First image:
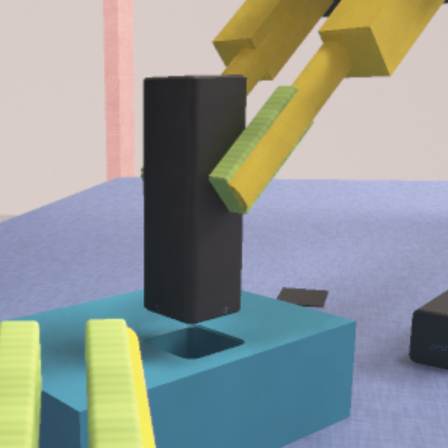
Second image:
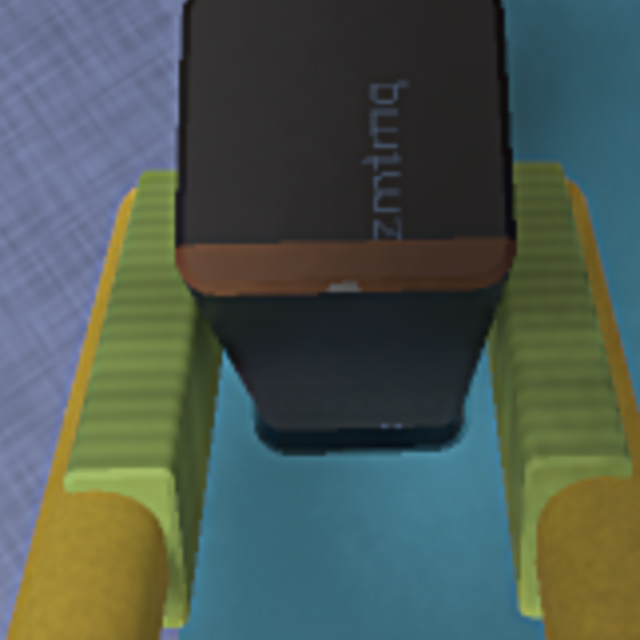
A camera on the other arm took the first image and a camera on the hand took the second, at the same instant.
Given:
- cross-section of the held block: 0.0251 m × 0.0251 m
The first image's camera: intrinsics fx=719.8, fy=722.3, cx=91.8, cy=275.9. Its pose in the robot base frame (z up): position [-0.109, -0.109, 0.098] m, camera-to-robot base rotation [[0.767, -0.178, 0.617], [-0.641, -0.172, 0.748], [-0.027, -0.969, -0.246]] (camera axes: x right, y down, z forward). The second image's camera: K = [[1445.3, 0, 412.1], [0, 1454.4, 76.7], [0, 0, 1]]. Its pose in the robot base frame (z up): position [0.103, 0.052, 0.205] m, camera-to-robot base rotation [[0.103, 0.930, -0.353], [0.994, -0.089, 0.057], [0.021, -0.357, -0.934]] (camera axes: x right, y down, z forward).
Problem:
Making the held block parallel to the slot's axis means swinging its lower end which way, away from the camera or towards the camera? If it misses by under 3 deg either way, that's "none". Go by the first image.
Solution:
none
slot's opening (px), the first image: (191,340)
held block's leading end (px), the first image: (191,310)
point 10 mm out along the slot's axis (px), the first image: (192,312)
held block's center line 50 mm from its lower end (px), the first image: (193,163)
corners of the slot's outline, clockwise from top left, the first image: (137,339), (193,323), (247,342), (190,360)
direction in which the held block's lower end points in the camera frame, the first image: [0.02, 0.97, 0.25]
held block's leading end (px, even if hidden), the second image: (360,326)
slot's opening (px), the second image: (361,343)
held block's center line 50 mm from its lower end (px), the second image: (352,219)
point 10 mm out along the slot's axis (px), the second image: (360,328)
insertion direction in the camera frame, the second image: [-0.02, 0.36, 0.93]
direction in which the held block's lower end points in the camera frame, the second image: [-0.02, 0.36, 0.93]
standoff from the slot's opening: 11.0 mm
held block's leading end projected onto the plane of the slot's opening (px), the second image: (361,342)
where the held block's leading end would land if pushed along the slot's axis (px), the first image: (191,340)
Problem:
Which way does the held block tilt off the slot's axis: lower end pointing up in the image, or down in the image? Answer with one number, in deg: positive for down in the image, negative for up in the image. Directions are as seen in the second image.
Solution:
0
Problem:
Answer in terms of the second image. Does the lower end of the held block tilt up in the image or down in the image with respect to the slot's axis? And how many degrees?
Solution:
0 deg
